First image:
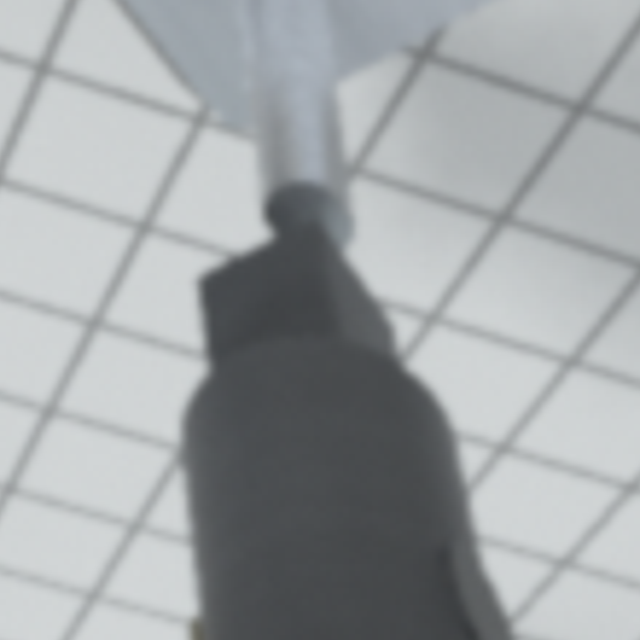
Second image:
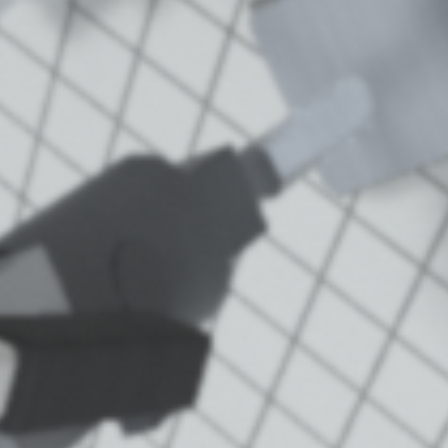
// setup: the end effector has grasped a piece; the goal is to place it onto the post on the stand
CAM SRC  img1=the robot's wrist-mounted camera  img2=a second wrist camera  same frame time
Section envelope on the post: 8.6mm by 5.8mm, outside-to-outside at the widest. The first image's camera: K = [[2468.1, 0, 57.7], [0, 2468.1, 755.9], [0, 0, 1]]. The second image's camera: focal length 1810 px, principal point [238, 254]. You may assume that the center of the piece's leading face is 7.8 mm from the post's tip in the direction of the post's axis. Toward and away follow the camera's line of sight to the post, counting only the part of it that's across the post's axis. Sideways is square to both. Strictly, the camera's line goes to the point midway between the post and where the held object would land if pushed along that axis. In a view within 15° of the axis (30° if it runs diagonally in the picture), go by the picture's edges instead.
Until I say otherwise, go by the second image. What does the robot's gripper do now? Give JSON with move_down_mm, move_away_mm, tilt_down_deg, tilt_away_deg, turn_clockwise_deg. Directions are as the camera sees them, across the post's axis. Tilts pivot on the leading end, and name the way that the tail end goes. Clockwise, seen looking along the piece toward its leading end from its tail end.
{"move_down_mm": 0.4, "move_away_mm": -1.7, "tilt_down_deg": 0, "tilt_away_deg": 2, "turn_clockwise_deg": -2}
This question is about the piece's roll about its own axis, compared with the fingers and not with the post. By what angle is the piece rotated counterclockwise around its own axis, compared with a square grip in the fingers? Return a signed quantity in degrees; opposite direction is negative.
32
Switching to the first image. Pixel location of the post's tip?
[308, 221]
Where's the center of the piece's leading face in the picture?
[295, 301]
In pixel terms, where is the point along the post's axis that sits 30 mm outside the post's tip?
[341, 512]
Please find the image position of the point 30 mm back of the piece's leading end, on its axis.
[343, 600]
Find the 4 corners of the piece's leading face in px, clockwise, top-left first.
[191, 275], [317, 212], [396, 326], [275, 383]
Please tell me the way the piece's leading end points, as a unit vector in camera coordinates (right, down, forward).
[-0.05, -0.79, 0.61]
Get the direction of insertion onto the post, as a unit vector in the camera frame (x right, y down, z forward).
[-0.02, -0.80, 0.59]
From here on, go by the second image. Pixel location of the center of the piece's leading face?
[222, 195]
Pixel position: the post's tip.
[259, 172]
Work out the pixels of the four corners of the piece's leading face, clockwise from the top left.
[173, 161], [233, 140], [272, 230], [212, 249]
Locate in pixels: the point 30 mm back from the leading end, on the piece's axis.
[109, 280]
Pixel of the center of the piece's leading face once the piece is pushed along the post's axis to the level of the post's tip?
[250, 175]
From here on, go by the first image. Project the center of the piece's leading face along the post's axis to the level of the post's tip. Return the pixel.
[288, 231]
